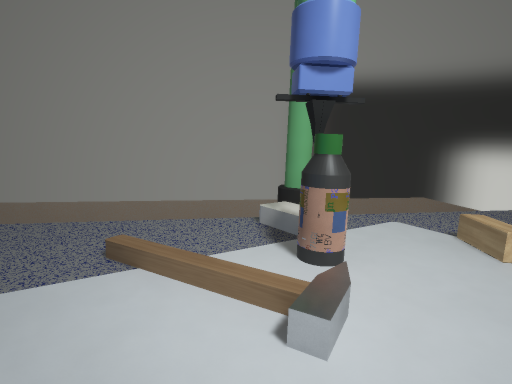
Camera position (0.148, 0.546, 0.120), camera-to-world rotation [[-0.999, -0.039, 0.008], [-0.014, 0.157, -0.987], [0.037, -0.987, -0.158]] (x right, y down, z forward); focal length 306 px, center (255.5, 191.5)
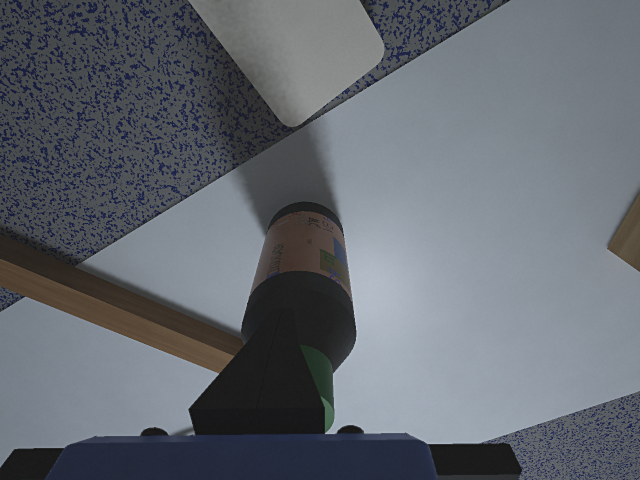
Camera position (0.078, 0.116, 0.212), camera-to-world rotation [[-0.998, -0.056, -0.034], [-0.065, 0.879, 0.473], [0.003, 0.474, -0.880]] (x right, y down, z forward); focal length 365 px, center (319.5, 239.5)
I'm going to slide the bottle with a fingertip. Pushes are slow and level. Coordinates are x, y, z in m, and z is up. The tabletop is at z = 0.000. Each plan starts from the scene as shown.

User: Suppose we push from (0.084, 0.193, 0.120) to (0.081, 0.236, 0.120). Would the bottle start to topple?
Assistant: Yes

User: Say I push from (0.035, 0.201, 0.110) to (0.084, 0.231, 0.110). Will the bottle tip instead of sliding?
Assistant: Yes
